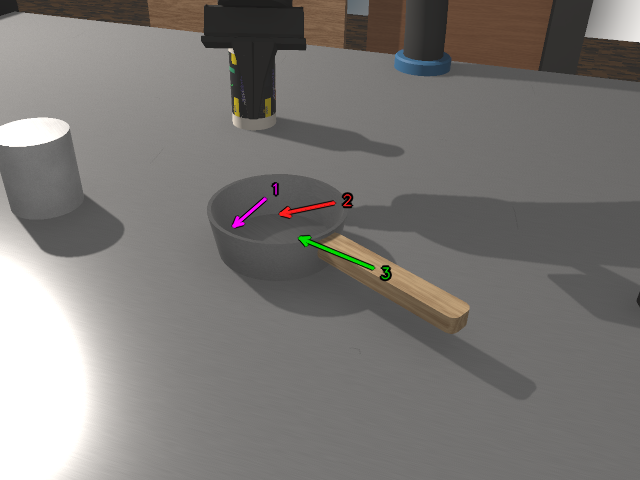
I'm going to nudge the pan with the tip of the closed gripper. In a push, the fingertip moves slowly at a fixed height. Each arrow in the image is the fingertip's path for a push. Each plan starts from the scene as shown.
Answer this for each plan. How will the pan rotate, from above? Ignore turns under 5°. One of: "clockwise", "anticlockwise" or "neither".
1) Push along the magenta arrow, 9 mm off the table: anticlockwise
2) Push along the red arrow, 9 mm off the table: anticlockwise
